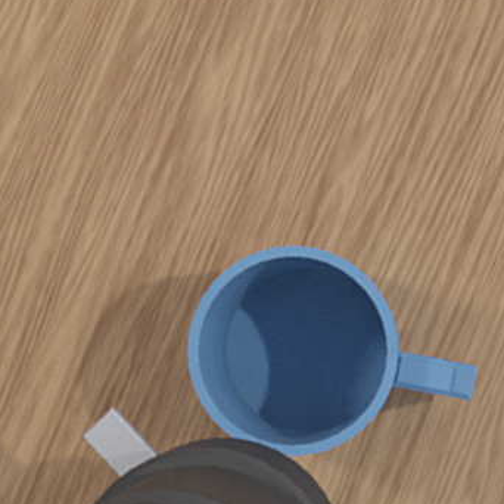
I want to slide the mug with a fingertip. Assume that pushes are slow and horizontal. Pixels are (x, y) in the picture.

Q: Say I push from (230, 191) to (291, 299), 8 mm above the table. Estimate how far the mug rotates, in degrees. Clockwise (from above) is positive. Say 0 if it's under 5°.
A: 0
